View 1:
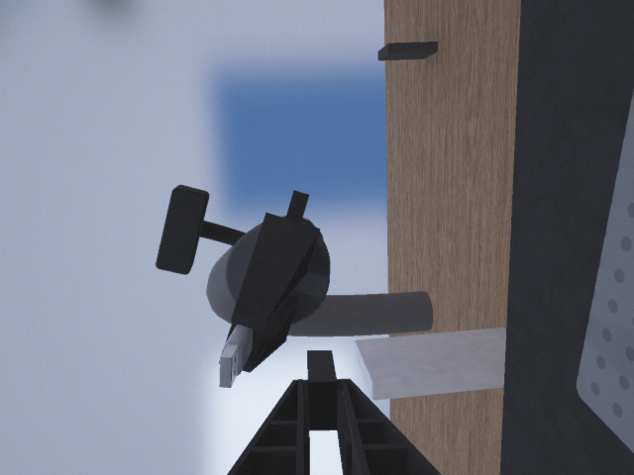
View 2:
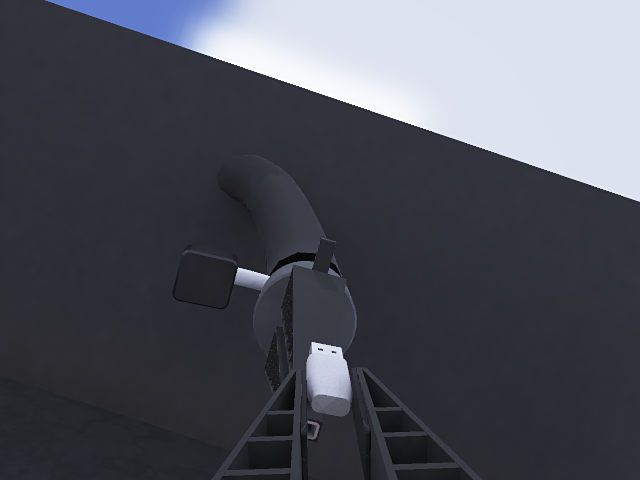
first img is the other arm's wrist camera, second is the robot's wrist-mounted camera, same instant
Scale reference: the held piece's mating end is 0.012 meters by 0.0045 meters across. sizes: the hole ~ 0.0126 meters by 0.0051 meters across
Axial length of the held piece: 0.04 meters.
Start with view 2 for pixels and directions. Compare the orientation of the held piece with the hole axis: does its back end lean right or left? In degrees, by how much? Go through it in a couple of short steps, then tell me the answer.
Tip at (325, 349)
30 mm back along its center line: (329, 388)
If it were straight, that would be at (329, 382)
The difference has a component of 0.1 px left
At about 3.08 px/mm, that's 0.1 / 3.08 = 0.0 mm
Its back end leans asin(0.0 / 30) = 0° that way
Answer: 0°
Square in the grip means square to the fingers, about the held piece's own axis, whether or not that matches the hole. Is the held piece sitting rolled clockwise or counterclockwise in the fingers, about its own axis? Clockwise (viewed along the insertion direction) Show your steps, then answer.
Across its tip, its midline runs from (310, 347) to (340, 352)
Square in the fingers, that would run from (309, 350) to (340, 349)
So it's rolled about 13° clockwise
Answer: Clockwise
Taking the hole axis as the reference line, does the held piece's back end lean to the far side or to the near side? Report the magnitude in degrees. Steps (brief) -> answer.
If it were straight, the held piece would be seen about 20° from end-on
It's seen about 24° from end-on
Its back end leans 24 - 20 = 4° to the far side, so its tip points to the near side
Answer: Far side, 4°
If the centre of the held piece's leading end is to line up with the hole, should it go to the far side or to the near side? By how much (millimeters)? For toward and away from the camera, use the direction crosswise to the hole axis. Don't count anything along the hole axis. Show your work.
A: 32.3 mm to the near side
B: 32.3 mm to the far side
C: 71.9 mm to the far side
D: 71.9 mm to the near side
View 2: tip at (325, 349), hole at (300, 427)
View 1: tip at (225, 372), hole at (319, 371)
Let g be the gap along the axis, d the offset away from view 2's camera, and s the offset to the right in view 2
s ≈ 10.8 mm
In view 2 it looks -28.0 mm out along the axis: 0.48 g + 0.88 d - 0.05 s = -28.0
In view 1 it looks 2.9 mm out along the axis: 0.43 g - 0.34 d - 0.83 s = 2.9
Solving: g = 2.0 mm, d = -32.3 mm
Answer: B
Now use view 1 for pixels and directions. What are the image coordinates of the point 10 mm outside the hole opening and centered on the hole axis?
(318, 360)
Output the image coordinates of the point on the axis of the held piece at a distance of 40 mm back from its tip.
(245, 334)
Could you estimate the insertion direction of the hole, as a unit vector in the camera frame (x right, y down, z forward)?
[0.04, 0.16, -0.99]
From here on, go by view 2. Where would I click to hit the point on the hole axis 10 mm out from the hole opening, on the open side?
(299, 441)
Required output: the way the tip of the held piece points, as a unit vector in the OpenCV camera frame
[-0.03, -0.19, 0.98]
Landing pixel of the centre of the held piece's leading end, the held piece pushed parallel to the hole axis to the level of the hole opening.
(325, 348)
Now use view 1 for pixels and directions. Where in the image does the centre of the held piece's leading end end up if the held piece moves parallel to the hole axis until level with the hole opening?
(224, 374)
